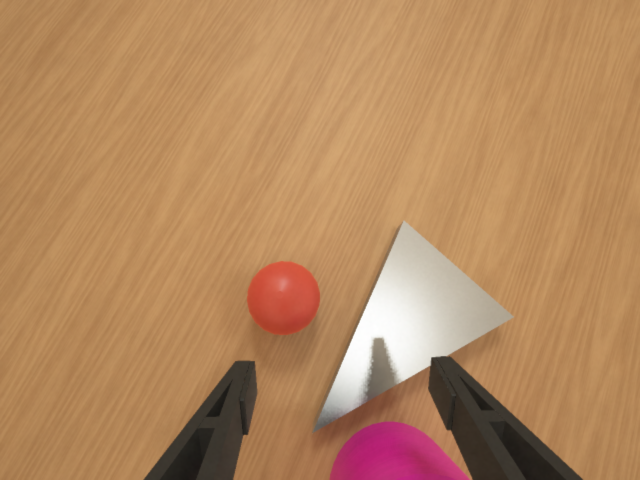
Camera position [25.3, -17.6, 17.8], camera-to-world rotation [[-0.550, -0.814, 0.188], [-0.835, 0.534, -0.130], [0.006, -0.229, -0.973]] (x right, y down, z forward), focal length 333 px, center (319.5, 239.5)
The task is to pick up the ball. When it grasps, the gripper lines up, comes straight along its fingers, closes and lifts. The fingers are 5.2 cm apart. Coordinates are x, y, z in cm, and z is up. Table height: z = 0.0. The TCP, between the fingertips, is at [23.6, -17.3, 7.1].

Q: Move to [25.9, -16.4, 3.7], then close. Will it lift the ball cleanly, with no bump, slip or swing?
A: No

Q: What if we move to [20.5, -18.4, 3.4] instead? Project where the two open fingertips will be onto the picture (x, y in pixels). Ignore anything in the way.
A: [338, 413] and [469, 410]

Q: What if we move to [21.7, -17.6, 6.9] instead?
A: [297, 425] and [472, 421]

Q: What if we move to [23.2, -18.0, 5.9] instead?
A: [287, 367] and [441, 364]

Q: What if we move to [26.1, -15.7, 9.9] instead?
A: [115, 340] and [345, 335]

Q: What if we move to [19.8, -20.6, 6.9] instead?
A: [418, 423] and [591, 419]

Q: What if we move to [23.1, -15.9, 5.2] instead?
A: [239, 402] and [389, 399]

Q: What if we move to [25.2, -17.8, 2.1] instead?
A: [266, 320] and [380, 317]
